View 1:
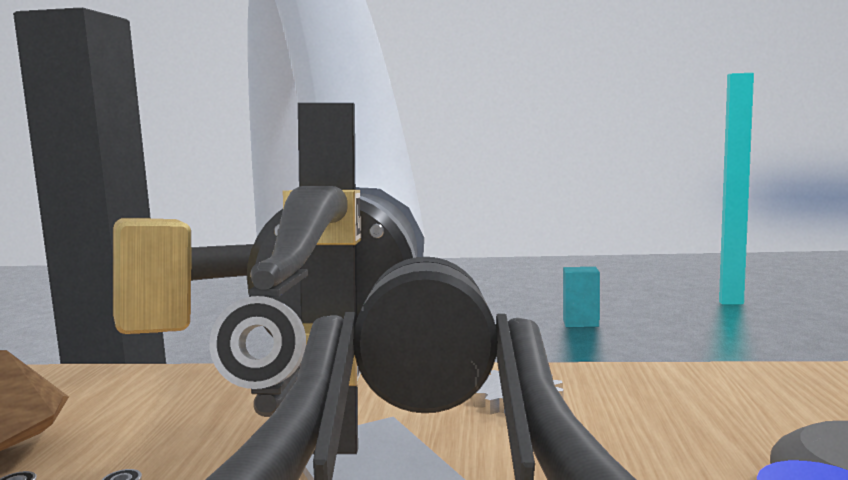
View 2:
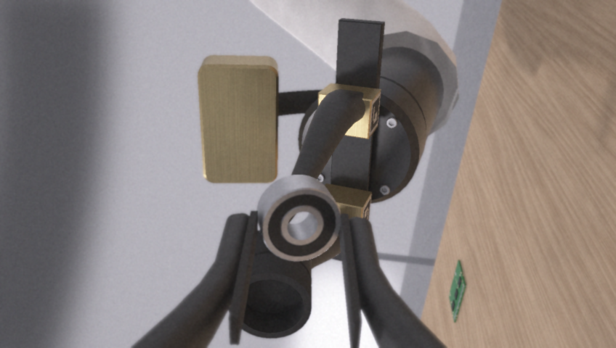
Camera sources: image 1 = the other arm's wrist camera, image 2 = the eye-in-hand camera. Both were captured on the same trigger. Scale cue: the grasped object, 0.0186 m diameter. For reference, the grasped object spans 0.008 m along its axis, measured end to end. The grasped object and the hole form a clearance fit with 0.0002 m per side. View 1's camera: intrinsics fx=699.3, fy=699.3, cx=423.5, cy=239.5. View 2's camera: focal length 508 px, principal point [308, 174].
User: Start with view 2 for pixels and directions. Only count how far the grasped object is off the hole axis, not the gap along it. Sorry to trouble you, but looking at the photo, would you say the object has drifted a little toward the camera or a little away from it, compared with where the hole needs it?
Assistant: toward

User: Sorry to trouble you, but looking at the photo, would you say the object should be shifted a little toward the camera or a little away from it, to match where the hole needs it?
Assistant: away

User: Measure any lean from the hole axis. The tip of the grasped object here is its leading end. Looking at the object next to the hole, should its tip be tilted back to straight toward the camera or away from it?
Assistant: Its tip should be tilted back toward the camera.

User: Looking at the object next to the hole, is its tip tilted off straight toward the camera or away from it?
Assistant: Its tip is tilted off away from the camera.

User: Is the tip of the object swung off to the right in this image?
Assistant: No.

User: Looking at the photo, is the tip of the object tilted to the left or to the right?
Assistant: To the left.
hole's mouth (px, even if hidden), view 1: [425, 316]
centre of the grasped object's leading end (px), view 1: [256, 342]
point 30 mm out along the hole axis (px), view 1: [426, 292]
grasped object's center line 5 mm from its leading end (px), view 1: [260, 342]
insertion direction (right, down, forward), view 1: [0.00, 0.08, -1.00]
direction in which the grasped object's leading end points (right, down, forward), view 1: [0.07, -0.16, -0.99]
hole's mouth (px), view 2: [269, 307]
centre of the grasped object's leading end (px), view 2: [294, 210]
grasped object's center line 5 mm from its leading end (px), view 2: [299, 219]
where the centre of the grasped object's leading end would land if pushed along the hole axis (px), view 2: [295, 199]
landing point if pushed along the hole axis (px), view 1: [249, 348]

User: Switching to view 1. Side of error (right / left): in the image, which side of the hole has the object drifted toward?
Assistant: Left

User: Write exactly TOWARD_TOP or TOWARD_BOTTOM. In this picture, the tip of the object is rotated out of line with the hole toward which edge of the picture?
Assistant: TOWARD_TOP
